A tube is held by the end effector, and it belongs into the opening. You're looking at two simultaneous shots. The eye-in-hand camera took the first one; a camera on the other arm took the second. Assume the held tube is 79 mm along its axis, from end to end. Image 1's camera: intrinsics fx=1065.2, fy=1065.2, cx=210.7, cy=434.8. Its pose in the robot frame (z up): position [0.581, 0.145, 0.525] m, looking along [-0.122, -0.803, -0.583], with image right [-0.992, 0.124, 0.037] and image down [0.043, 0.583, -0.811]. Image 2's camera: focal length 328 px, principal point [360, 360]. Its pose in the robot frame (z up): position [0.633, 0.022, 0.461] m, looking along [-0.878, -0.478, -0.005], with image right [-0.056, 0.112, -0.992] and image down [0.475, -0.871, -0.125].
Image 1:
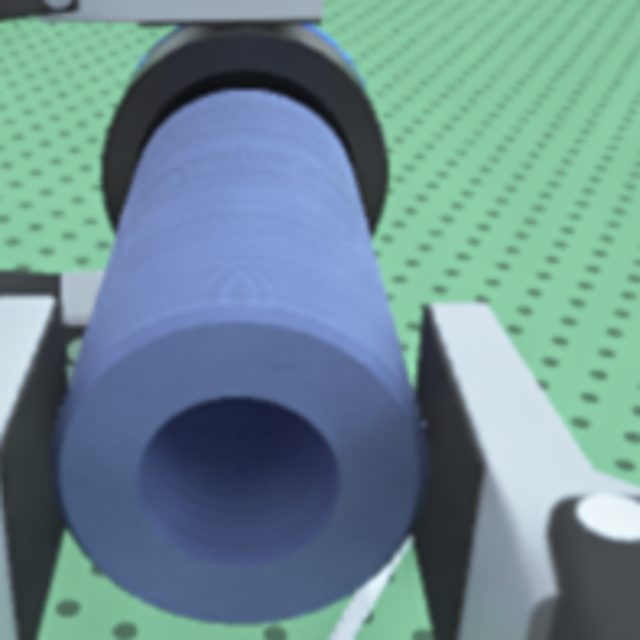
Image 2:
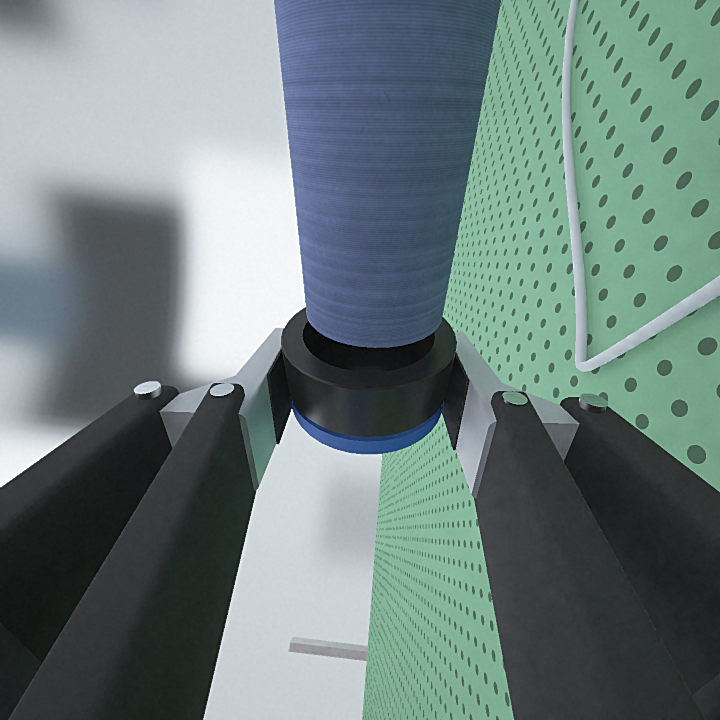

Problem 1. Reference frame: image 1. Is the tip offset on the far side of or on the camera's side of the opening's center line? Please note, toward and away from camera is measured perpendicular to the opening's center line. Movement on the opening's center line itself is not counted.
Far side

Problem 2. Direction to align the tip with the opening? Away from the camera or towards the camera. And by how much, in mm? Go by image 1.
Towards, 1.3 mm

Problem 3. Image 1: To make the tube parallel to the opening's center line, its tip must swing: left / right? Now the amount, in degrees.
0°
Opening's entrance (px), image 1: [244, 183]
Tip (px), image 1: [243, 204]
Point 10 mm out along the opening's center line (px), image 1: [243, 203]
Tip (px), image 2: [374, 308]
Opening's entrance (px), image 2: [368, 330]
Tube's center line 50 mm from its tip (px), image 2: [385, 32]
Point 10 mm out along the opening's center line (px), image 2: [369, 296]
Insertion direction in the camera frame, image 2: [-0.01, 0.79, 0.61]
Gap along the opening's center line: 6.5 mm
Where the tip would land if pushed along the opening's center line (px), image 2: [373, 330]
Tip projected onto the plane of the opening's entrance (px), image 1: [243, 191]
